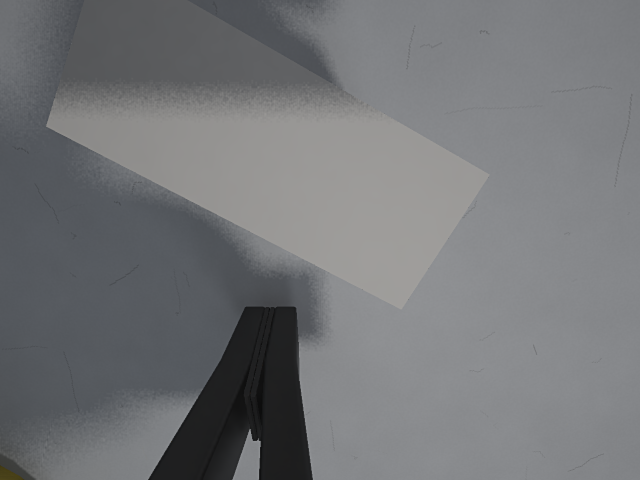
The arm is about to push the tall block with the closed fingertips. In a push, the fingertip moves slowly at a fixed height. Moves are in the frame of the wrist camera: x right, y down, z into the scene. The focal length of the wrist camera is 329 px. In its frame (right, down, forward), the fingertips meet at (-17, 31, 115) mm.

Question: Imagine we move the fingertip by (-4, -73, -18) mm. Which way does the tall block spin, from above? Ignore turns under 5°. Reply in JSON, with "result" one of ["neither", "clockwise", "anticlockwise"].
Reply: {"result": "clockwise"}

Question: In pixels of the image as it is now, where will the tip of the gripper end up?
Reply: (248, 94)

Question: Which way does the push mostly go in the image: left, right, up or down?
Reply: up

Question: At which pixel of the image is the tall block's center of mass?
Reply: (301, 154)

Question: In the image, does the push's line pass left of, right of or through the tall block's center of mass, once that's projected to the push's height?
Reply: Left of it
